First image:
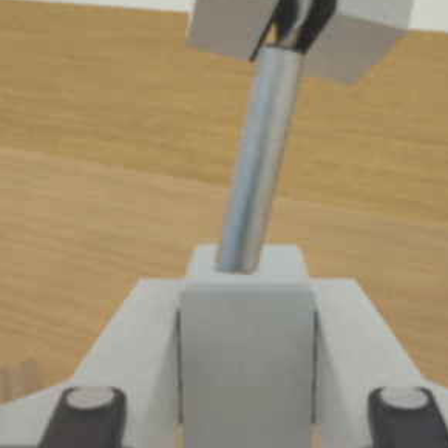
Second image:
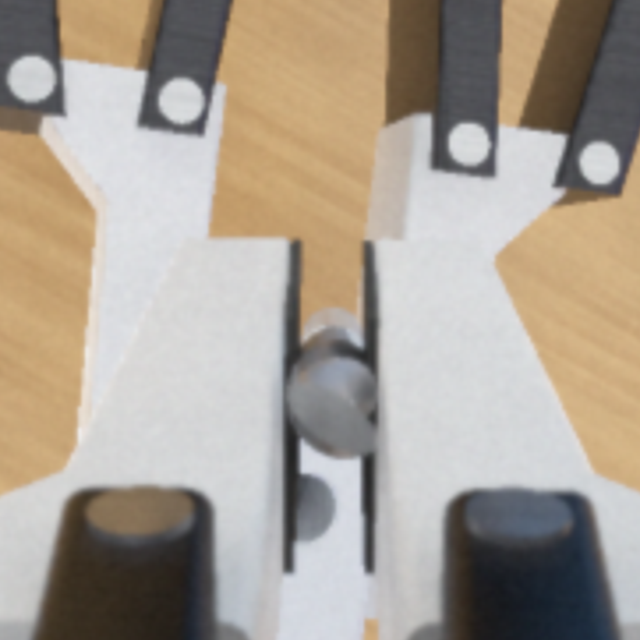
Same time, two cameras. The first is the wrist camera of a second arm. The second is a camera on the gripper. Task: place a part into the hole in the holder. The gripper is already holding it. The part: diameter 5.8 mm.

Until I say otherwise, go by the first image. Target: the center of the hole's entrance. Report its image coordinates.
(235, 267)

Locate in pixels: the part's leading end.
(235, 269)

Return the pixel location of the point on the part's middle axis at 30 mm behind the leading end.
(286, 34)

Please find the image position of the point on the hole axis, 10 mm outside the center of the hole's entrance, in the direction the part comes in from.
(235, 204)

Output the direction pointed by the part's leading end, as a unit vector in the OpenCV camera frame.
[-0.21, 0.96, 0.16]

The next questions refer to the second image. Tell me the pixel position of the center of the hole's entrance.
(303, 509)

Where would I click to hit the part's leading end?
(332, 336)

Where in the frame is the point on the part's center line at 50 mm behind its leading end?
(332, 392)

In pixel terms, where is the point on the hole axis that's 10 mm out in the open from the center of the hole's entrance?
(324, 527)

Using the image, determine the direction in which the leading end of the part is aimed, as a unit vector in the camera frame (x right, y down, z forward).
[-0.02, 0.07, 1.00]

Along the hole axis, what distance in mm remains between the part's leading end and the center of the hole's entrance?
4.4 mm

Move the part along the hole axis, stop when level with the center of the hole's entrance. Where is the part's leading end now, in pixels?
(322, 334)

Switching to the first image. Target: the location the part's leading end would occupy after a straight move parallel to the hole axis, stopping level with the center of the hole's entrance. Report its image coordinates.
(235, 301)

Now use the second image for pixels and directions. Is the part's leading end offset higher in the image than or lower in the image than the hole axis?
higher

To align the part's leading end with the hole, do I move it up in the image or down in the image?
down

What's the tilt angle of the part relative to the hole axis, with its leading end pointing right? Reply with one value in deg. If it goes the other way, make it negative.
12

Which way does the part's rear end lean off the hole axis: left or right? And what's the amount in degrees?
left, 12 deg

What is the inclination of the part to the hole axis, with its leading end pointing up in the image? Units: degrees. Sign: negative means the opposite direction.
1

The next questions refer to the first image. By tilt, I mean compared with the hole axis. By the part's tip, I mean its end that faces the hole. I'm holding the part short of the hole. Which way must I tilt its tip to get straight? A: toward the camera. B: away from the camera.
B

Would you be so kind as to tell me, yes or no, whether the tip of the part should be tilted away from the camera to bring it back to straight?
Yes
